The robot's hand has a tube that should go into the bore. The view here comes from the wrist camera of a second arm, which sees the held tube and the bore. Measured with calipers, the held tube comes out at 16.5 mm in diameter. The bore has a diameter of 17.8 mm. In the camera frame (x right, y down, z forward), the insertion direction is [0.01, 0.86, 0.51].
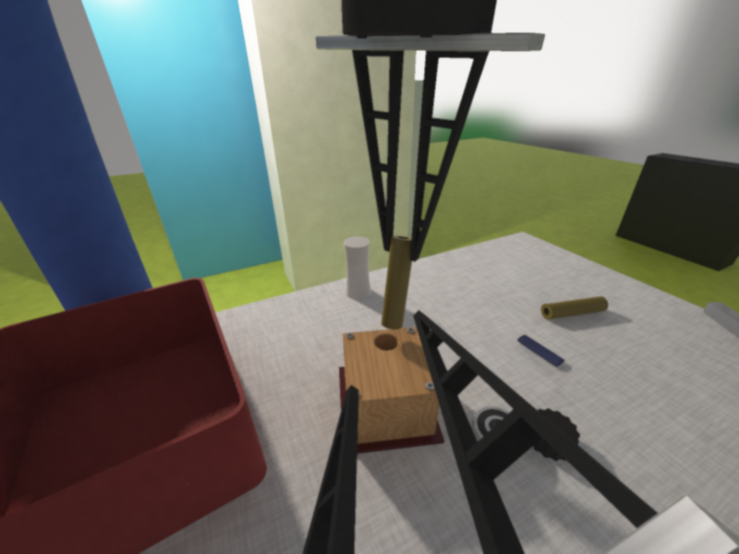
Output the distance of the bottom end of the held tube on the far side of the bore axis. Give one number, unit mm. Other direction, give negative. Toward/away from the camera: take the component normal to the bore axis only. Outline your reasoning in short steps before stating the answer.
Tip at (391, 324), bore at (386, 341)
Gap along the axis ≈ 12.2 mm
Pushed straight in, it lands at (391, 337)
Its miss has a component of 4.9 px farther from the camera
Scale that way ≈ 0.9 px/mm
Offset = 4.9 / 0.9 = 5.4 mm
Final answer: 5.4
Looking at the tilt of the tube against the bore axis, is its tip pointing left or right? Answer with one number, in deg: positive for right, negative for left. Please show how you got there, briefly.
Tip at (391, 324)
50 mm back along its center line: (400, 259)
If it were straight, that would be at (393, 265)
The difference has a component of 7.2 px right
At about 1.47 px/mm, that's 7.2 / 1.47 = 4.9 mm
Its tail end leans asin(4.9 / 50) = 6° that way, so its tip points left
Final answer: -6
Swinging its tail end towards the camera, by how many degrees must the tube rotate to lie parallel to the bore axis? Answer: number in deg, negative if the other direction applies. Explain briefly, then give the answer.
If it were straight, the tube would be seen about 51° from end-on
It's seen about 65° from end-on
Its tail end leans 65 - 51 = 14° farther from the camera, so its tip points closer to the camera
Final answer: 14
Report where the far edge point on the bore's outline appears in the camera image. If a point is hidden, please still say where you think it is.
(386, 333)
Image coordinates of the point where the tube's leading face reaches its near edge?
(392, 329)
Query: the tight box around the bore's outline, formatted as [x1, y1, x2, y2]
[374, 333, 398, 350]
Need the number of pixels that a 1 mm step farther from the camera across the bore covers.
0.9
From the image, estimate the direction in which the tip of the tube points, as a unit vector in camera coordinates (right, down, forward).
[-0.10, 0.95, 0.29]
